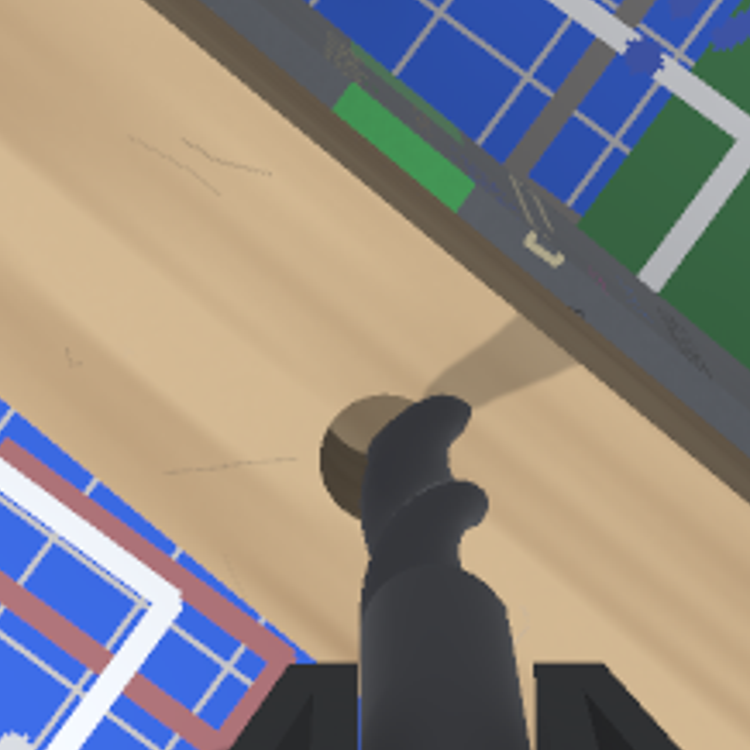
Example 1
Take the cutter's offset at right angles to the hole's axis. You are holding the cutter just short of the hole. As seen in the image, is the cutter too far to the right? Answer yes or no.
Yes
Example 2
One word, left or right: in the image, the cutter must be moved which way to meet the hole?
left
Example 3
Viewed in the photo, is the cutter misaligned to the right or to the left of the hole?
Right
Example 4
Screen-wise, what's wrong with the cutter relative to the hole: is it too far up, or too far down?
It's too far up on the screen.
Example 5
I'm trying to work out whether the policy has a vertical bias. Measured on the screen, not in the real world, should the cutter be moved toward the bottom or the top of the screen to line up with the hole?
Bottom
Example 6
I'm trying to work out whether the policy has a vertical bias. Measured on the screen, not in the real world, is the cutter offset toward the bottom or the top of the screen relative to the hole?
Top
